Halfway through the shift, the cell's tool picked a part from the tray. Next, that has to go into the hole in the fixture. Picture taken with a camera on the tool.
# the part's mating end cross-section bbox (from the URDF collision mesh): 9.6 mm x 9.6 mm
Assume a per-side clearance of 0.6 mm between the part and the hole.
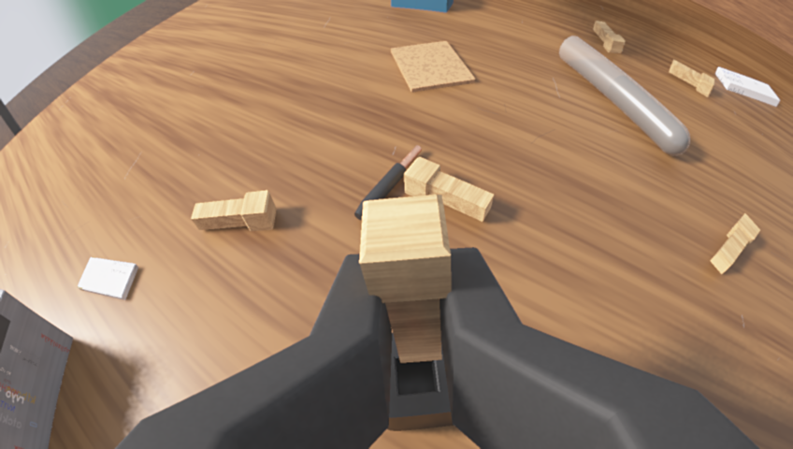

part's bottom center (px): x=420, y=343
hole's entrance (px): x=416, y=374
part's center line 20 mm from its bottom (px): x=413, y=297
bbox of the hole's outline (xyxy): [395, 353, 438, 394]
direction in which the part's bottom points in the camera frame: [0.11, 0.70, 0.71]
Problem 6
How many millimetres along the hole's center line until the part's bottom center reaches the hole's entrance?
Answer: Hard to tell when looking along the axis: about 16 to 28 mm. A side view would settle it.
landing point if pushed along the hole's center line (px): x=419, y=362
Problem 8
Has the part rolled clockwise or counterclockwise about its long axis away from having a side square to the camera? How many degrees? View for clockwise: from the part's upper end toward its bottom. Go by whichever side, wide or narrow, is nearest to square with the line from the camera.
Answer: 4° clockwise
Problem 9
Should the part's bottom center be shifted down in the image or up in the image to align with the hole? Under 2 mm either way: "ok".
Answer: down
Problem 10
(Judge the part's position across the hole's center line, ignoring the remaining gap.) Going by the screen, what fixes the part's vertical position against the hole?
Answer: Bring it lower
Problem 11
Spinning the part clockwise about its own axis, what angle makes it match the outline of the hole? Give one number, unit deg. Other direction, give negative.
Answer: -3
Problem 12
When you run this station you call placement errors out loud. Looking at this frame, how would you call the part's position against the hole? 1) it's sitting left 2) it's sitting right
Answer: 2
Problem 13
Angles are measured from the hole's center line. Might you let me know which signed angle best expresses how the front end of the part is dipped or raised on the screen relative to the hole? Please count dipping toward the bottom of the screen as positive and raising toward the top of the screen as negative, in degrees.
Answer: +8°
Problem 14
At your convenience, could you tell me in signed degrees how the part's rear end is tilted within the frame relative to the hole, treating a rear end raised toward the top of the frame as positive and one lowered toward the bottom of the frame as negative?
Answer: +8°
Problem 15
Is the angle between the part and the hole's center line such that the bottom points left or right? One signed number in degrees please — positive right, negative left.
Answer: 4
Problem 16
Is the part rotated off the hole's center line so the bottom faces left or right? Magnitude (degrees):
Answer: 4° right
